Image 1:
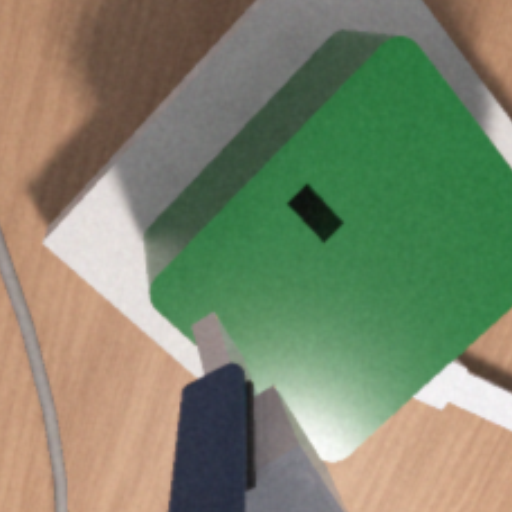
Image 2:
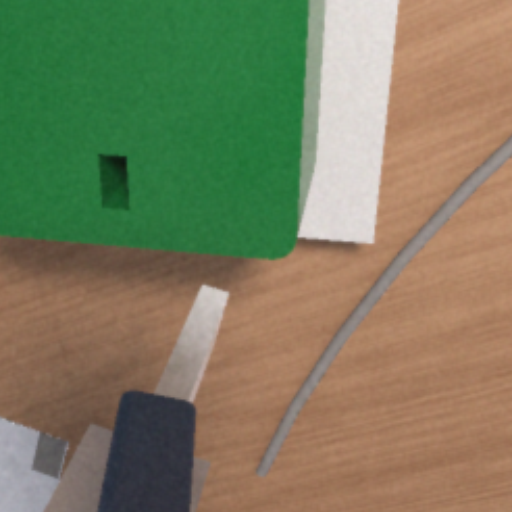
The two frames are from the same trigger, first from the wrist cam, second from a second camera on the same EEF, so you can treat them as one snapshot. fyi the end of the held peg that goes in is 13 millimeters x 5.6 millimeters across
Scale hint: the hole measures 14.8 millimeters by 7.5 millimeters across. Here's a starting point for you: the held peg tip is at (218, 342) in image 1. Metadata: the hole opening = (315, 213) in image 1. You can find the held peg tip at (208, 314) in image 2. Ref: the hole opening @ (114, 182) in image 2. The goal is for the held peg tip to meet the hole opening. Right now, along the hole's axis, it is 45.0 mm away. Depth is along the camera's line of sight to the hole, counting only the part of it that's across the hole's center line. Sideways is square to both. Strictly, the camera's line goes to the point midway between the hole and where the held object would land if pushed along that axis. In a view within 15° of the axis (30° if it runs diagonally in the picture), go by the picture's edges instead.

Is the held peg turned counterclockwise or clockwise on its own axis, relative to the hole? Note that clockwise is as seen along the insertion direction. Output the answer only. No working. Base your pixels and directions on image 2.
clockwise
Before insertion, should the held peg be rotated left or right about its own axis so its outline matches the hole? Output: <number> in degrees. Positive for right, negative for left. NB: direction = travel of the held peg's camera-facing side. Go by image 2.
-14
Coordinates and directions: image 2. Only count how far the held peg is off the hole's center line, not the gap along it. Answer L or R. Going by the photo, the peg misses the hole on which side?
R
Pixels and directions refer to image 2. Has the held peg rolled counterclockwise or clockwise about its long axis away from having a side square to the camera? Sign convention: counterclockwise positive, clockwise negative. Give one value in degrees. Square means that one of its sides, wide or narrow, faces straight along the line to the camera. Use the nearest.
5
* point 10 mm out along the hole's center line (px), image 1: (324, 222)
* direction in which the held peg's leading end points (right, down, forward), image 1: [-0.17, -0.46, 0.87]
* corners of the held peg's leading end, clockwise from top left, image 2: (202, 284), (229, 292), (214, 344), (188, 335)
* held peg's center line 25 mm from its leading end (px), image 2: (180, 385)
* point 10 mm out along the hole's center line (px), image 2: (101, 197)
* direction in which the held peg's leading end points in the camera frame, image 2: [0.18, -0.46, 0.87]
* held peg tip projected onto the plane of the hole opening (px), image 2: (244, 224)
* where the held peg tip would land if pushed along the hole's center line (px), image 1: (200, 282)
